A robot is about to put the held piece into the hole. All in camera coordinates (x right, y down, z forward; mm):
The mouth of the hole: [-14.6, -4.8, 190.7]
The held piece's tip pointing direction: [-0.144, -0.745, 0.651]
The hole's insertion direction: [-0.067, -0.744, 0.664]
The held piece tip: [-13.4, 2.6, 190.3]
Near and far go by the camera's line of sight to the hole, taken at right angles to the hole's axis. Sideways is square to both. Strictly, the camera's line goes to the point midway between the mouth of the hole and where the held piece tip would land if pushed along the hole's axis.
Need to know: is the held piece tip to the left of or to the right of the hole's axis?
Right

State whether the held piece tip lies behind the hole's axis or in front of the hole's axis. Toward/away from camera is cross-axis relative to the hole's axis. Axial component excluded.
Behind

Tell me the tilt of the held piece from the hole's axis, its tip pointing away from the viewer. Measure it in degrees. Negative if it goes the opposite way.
0

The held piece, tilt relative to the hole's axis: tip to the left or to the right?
Left
